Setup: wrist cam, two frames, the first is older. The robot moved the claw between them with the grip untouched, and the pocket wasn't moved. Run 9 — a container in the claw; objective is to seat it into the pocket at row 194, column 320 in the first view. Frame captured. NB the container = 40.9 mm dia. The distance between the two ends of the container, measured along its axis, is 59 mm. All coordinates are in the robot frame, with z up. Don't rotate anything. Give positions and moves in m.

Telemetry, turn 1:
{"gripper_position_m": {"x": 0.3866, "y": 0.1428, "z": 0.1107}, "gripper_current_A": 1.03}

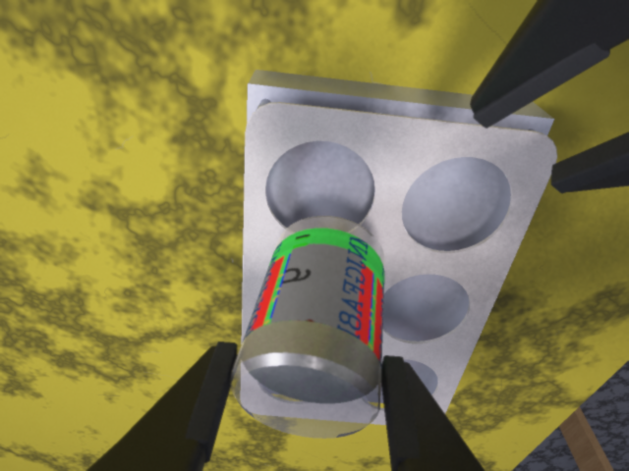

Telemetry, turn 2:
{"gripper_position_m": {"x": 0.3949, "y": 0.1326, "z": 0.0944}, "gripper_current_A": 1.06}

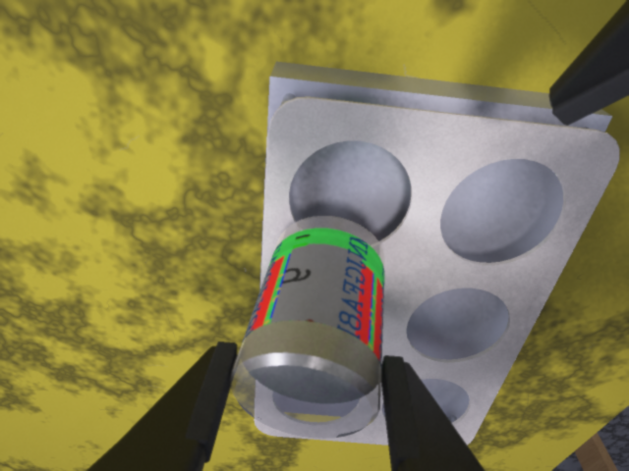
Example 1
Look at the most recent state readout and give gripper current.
1.06 A
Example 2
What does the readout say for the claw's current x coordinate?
0.3949 m
